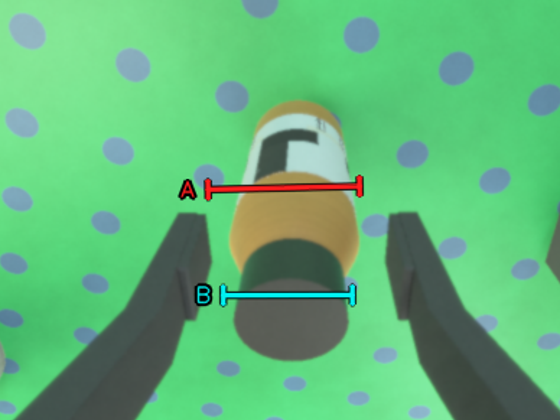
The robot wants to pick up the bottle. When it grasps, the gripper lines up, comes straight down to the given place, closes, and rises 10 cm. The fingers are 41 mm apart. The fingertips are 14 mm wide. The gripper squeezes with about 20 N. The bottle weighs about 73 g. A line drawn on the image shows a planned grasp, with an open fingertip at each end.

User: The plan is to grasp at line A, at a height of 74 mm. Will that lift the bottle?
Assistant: No.
